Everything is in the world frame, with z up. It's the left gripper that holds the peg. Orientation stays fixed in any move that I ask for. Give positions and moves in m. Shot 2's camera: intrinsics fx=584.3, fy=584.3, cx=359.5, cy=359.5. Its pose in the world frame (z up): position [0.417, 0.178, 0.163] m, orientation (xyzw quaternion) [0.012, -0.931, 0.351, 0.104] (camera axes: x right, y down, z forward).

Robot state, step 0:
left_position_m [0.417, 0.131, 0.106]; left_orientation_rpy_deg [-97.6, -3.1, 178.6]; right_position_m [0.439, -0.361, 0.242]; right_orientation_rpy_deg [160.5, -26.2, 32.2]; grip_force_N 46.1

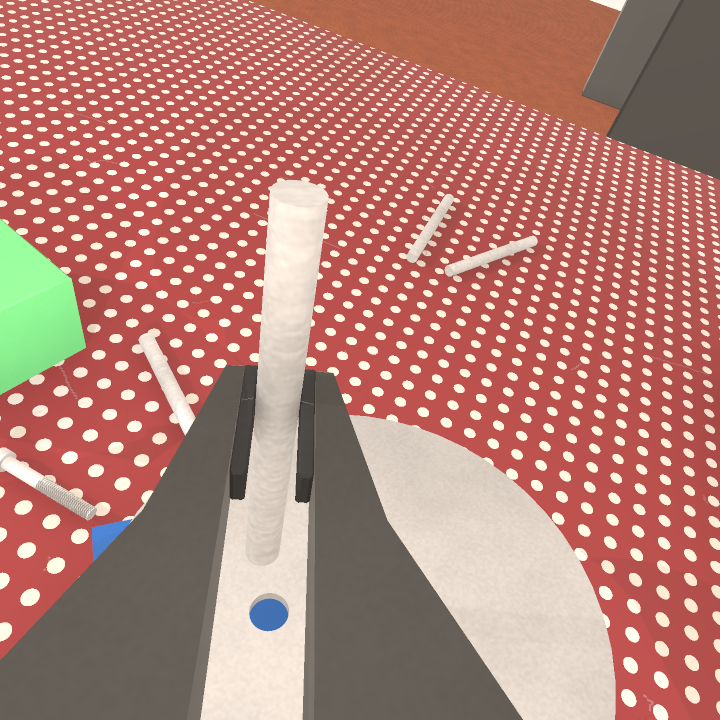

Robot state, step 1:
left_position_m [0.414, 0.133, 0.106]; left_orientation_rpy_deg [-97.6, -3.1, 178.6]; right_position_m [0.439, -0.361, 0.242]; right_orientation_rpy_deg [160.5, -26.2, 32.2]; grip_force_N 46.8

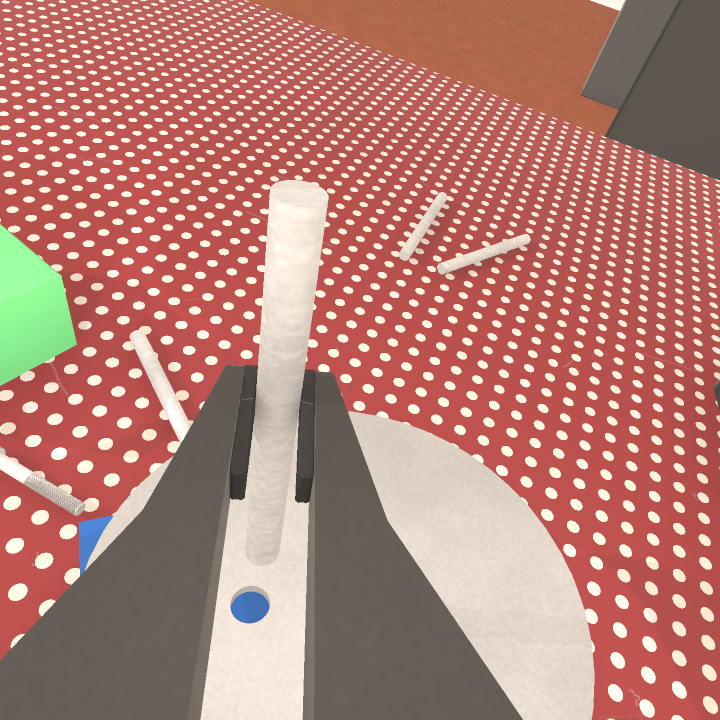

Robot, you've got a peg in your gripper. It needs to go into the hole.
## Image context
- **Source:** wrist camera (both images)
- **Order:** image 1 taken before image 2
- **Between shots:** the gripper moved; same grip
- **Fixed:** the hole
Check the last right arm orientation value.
[160.5, -26.2, 32.2]
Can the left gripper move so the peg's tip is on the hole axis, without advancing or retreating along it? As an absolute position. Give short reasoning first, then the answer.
Now at [0.414, 0.133, 0.106]
Move by [0.001, -0.001, 0.000]
x: 0.414 + 0.001 = 0.415
y: 0.133 - 0.001 = 0.132
z: 0.106 + 0.000 = 0.106
Answer: [0.415, 0.132, 0.106]
